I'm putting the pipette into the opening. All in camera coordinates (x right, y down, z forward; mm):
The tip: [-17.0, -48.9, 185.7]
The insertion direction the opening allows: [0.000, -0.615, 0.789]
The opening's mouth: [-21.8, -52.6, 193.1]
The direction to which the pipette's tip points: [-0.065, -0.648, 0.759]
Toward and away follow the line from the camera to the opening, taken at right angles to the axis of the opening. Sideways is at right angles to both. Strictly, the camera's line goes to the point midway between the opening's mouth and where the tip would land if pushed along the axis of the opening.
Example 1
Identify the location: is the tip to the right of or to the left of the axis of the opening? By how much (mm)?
Right, 4.2 mm
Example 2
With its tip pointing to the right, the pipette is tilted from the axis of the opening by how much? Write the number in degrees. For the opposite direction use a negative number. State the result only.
-4
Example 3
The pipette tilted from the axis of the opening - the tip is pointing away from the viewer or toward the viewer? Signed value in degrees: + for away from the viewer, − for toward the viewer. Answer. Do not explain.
-2
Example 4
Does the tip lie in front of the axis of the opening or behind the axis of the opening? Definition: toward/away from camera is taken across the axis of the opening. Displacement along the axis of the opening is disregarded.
In front
